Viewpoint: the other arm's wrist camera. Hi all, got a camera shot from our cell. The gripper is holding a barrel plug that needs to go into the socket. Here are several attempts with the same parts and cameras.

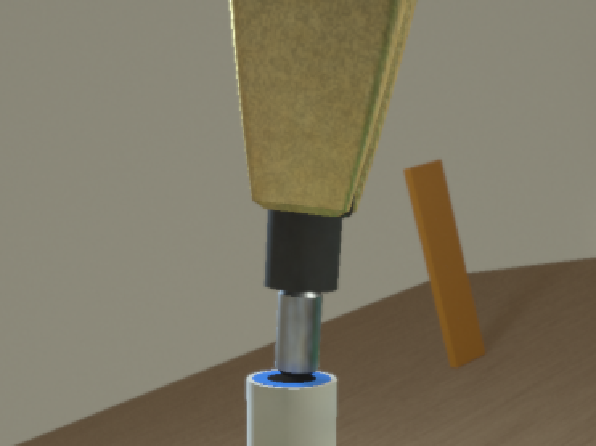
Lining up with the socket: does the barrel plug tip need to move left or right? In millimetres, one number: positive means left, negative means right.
0.5

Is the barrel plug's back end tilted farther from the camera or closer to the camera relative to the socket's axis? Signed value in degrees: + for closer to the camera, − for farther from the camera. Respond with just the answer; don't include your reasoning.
3

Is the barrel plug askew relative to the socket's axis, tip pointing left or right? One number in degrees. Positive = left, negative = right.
3

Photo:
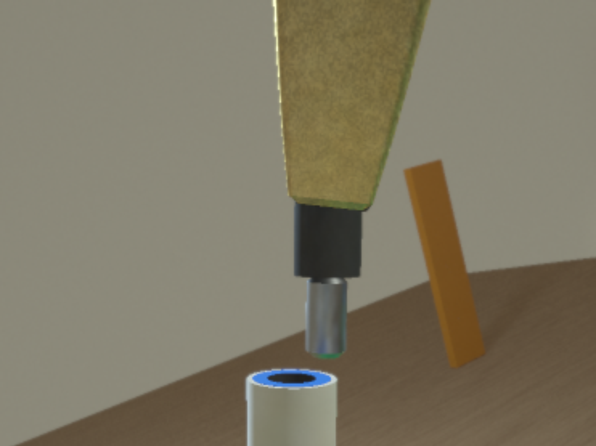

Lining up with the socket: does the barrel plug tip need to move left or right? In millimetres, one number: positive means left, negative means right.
4.4

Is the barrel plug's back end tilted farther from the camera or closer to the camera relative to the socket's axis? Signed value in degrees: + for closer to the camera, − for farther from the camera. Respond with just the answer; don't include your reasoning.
0

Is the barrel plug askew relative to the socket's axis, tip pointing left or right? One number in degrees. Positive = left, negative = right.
0
